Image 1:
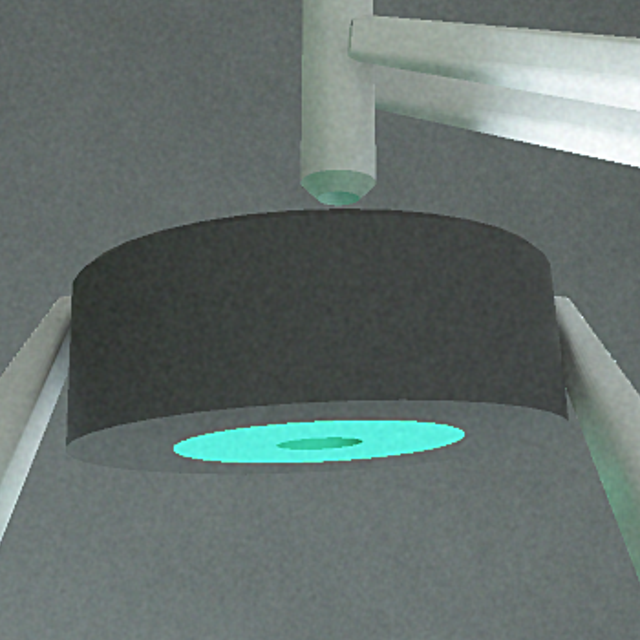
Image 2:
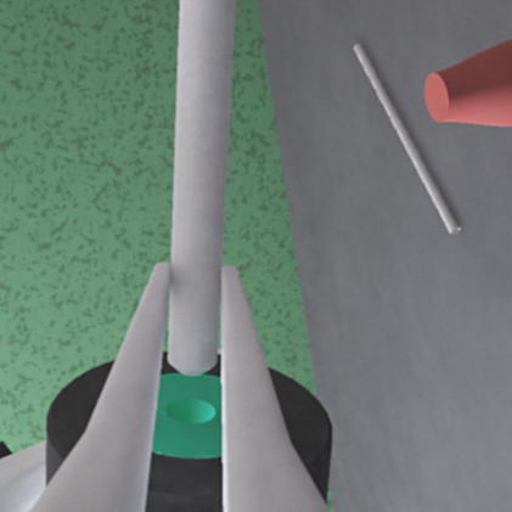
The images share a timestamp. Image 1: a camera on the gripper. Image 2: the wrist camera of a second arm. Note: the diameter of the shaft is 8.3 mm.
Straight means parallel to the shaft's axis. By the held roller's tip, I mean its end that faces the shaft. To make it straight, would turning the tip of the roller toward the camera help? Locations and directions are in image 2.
Yes
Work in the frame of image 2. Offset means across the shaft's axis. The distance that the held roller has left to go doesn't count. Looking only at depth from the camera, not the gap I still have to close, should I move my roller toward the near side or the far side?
Toward the near side.
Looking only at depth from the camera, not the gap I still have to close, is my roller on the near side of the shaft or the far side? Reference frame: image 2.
It's on the far side.
